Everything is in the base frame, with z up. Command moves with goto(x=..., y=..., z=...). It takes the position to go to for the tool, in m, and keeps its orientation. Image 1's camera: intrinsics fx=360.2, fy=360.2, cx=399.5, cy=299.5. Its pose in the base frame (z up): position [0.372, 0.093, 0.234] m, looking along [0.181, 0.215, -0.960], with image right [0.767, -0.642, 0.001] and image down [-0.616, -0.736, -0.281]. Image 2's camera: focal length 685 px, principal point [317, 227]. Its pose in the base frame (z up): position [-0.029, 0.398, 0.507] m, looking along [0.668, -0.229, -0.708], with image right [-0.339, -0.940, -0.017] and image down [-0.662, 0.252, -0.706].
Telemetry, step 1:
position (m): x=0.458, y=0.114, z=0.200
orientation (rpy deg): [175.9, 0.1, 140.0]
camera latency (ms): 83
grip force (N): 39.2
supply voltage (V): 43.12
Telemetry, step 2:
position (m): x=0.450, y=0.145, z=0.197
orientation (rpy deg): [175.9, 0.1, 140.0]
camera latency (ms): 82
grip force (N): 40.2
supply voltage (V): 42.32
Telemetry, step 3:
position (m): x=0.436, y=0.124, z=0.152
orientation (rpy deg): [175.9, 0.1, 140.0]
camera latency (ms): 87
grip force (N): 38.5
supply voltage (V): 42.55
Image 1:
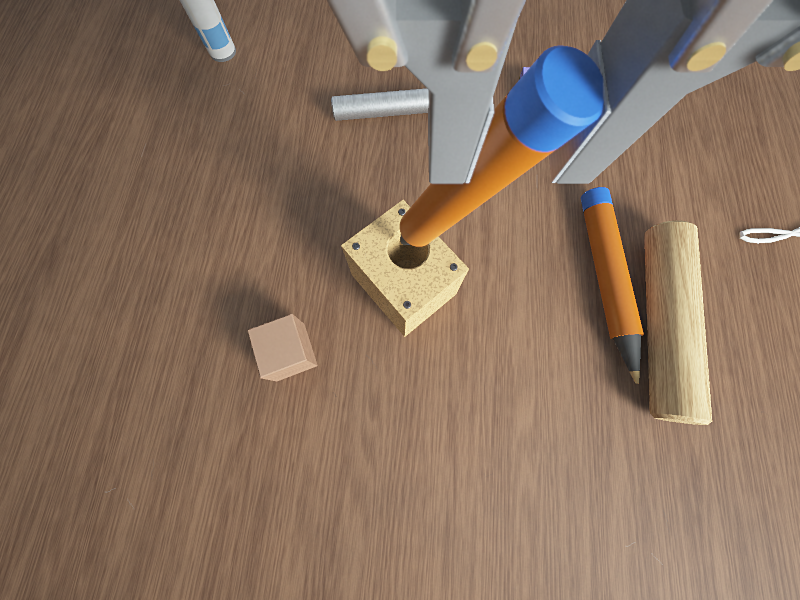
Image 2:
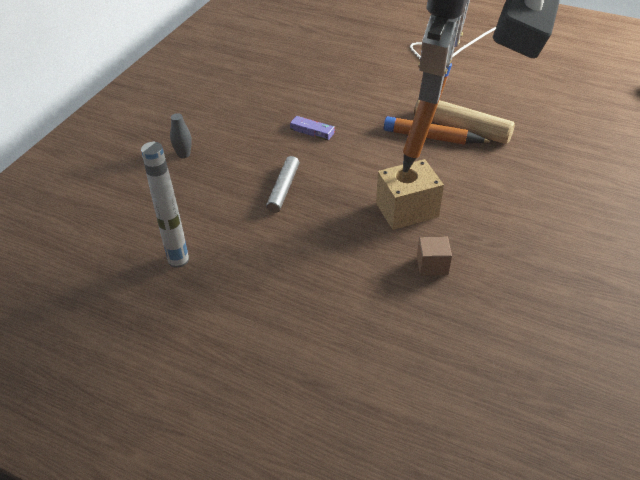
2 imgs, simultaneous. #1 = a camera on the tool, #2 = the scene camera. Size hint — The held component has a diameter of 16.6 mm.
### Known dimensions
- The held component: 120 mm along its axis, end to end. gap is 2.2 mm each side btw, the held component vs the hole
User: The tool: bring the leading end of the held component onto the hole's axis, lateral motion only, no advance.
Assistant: goto(x=0.437, y=0.120, z=0.152)
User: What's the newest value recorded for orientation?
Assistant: [175.9, 0.1, 140.0]
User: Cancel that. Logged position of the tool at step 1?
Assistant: x=0.458, y=0.114, z=0.200
